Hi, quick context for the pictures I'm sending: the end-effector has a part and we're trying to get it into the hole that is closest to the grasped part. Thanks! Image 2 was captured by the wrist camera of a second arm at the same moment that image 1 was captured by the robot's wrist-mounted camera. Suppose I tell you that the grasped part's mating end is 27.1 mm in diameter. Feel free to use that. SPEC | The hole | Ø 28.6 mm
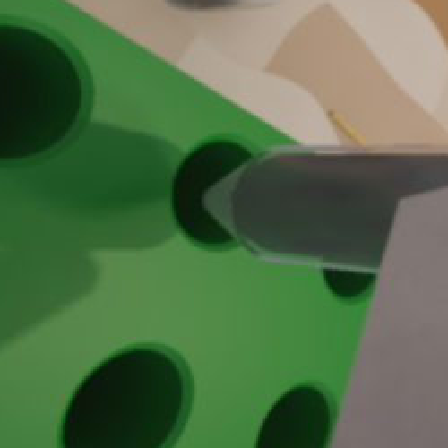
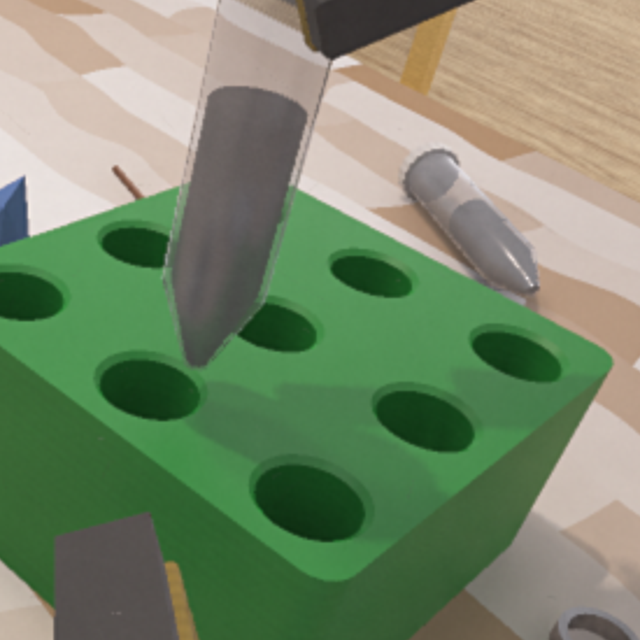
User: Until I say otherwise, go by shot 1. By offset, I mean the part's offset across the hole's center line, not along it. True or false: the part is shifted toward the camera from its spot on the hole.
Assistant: True
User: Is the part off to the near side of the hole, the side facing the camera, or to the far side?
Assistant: near
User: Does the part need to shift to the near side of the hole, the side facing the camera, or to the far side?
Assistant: far
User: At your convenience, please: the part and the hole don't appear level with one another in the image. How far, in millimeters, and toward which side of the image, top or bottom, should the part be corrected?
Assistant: Toward the top, 2 mm
